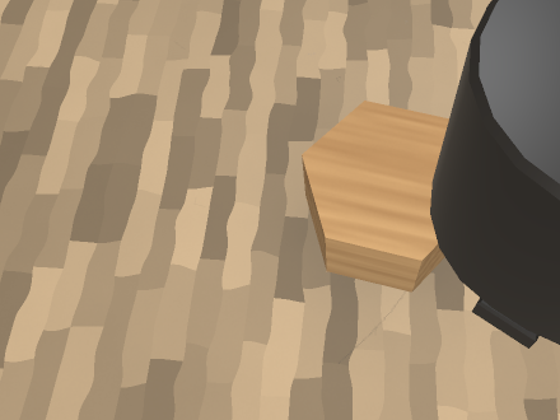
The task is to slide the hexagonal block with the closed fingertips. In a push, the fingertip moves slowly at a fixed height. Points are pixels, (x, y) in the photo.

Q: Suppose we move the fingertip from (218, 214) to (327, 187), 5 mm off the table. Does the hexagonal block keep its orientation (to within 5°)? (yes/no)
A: no
